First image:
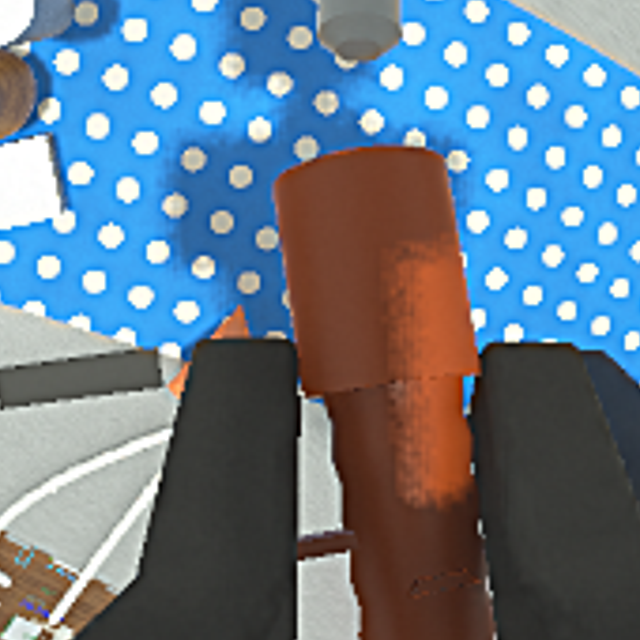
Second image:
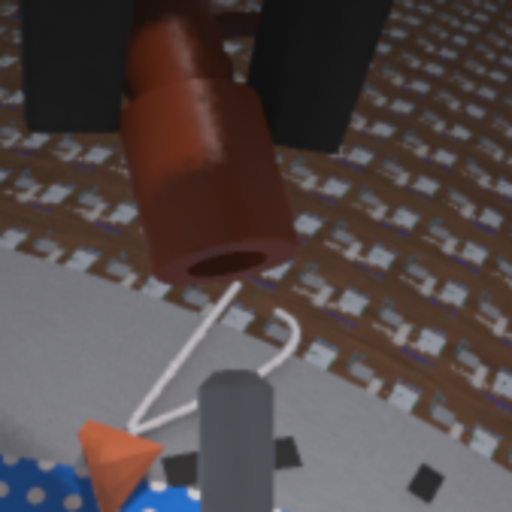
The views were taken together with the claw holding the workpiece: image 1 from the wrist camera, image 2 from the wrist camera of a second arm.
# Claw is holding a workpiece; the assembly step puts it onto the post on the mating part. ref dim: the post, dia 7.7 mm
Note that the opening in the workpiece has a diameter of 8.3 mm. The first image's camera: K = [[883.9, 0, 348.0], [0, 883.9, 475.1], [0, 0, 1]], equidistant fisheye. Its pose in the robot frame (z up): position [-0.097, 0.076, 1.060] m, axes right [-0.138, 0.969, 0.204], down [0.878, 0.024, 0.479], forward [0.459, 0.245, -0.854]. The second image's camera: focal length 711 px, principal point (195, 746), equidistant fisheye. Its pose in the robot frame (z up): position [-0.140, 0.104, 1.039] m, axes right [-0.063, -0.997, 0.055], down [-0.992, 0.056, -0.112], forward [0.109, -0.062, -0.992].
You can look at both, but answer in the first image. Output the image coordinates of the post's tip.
(359, 51)
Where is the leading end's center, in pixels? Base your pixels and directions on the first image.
(358, 172)
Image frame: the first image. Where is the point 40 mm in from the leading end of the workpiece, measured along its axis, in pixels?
(427, 629)
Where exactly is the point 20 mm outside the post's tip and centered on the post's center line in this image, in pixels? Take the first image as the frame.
(359, 257)
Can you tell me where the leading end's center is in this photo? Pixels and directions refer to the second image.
(227, 264)
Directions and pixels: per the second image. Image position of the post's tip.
(235, 371)
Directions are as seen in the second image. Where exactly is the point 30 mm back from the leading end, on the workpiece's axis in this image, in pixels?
(165, 38)
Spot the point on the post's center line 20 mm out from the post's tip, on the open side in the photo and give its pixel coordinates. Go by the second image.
(230, 186)
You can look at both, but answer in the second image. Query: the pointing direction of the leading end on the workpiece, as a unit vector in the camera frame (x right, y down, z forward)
[0.21, 0.91, 0.37]
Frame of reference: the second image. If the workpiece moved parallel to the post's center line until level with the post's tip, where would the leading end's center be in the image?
(229, 372)
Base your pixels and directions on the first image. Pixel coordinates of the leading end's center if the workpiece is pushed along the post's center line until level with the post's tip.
(358, 60)
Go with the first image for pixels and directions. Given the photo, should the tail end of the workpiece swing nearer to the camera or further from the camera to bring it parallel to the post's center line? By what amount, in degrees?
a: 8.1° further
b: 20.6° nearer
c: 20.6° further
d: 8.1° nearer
d
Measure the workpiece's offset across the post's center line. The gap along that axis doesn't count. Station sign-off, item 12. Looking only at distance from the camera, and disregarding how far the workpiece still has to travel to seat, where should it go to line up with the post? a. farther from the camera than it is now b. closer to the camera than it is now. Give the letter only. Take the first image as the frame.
b
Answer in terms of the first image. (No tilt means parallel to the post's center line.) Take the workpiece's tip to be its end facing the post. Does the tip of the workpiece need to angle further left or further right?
Further right
